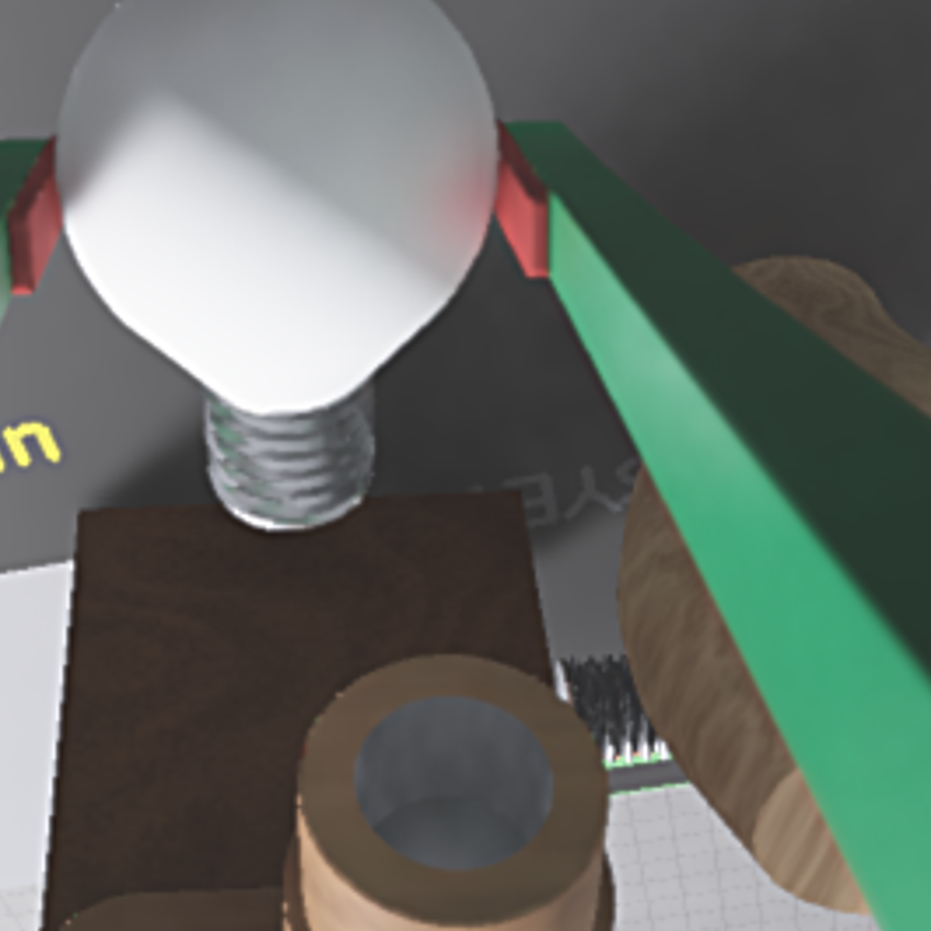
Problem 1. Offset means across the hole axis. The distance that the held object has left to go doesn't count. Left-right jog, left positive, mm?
-15 mm
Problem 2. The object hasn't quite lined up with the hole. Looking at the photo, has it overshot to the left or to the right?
It has overshot to the left.
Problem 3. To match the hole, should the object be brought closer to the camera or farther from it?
Closer
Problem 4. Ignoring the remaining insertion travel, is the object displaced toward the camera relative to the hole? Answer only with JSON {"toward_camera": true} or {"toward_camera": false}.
{"toward_camera": false}
